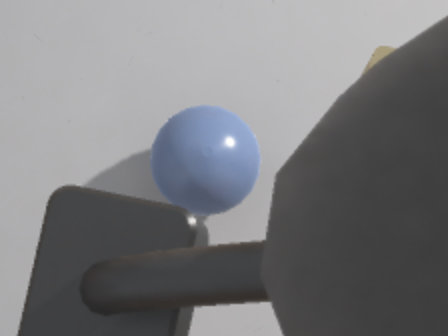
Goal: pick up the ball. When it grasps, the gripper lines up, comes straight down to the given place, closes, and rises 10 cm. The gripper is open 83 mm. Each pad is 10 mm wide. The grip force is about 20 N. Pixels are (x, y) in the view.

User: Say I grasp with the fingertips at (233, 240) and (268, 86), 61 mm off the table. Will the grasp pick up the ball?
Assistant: No.
